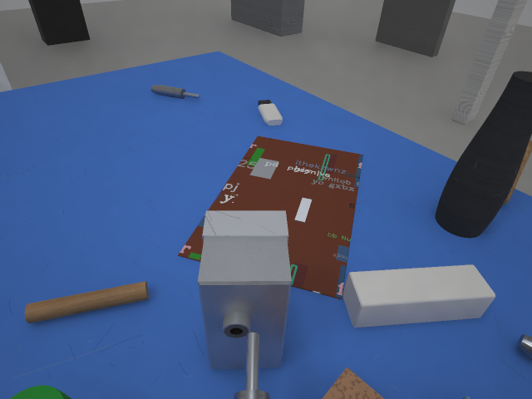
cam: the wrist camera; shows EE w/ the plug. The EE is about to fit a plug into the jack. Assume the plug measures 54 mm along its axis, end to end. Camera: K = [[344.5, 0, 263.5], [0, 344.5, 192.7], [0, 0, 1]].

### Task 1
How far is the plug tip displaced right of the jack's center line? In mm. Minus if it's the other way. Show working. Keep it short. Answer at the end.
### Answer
Leading end at (253, 333), jack at (236, 331)
Gap along the axis ≈ 3.4 mm
Pushed straight in, it lands at (253, 323)
Its miss has a component of 16.6 px right
Scale that way ≈ 3.0 px/mm
Offset = 16.6 / 3.0 = 5.5 mm
=> +5.5

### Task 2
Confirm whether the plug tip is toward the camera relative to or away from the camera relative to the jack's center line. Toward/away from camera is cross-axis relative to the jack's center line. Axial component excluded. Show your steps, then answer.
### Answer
Leading end at (253, 333), jack at (236, 331)
Gap along the axis ≈ 3.4 mm
Pushed straight in, it lands at (253, 323)
Its miss has a component of 7.7 px toward the camera
Scale that way ≈ 1.63 px/mm
Offset = 7.7 / 1.63 = 4.7 mm
=> Toward
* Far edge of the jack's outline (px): (236, 334)
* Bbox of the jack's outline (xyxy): [229, 327, 242, 334]
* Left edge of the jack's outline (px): (229, 331)
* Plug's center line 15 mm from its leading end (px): (252, 384)
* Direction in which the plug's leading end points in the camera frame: [0.00, -0.69, 0.73]
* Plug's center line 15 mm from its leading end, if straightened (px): (253, 382)
